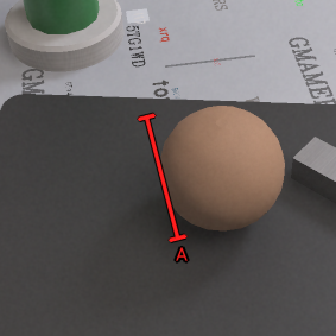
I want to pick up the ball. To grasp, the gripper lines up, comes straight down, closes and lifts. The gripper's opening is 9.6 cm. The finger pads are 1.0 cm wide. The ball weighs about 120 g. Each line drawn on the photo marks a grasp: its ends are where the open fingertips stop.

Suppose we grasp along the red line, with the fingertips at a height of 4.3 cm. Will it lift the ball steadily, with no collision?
No.
